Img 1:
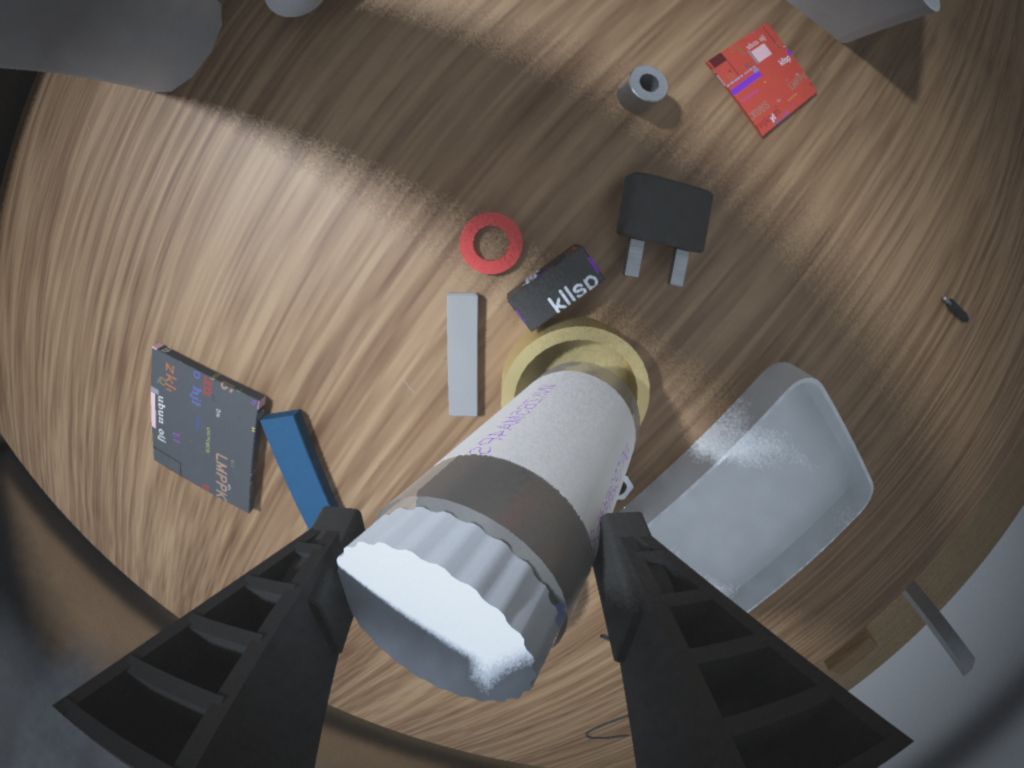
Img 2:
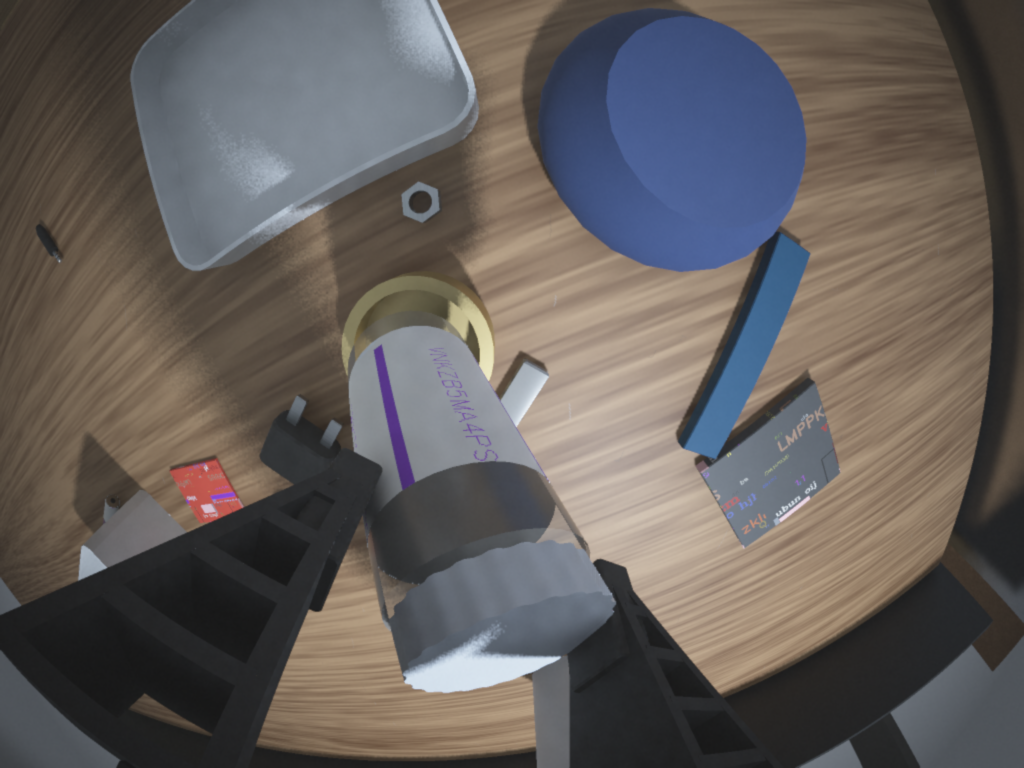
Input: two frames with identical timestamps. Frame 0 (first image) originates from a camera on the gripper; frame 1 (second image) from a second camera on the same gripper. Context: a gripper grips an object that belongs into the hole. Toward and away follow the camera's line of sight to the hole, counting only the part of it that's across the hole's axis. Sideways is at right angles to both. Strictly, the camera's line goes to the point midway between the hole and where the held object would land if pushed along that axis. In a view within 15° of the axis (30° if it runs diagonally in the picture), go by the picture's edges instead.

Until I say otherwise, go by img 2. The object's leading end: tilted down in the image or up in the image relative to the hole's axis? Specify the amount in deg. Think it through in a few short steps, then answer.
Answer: Leading end at (408, 365)
50 mm back along its center line: (434, 447)
If it were straight, that would be at (371, 419)
The difference has a component of 34.7 px down in the image
At about 3.06 px/mm, that's 34.7 / 3.06 = 11.3 mm
Its rear end leans asin(11.3 / 50) = 13° that way, so its leading end points up in the image
So: up, 13°
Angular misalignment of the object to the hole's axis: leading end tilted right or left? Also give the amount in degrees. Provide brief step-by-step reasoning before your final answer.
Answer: Leading end at (408, 365)
50 mm back along its center line: (434, 447)
If it were straight, that would be at (371, 419)
The difference has a component of 56.3 px right
At about 3.28 px/mm, that's 56.3 / 3.28 = 17.2 mm
Its rear end leans asin(17.2 / 50) = 20° that way, so its leading end points left
So: left, 20°
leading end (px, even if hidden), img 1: (582, 416)
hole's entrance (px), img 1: (577, 400)
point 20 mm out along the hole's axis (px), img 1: (585, 420)
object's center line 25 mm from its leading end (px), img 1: (565, 442)
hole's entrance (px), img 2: (415, 354)
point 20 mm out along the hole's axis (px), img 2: (404, 369)
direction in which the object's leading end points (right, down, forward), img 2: [-0.36, -0.53, 0.77]
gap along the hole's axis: 15.6 mm
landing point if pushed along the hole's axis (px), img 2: (415, 354)
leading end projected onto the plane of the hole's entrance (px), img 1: (576, 401)
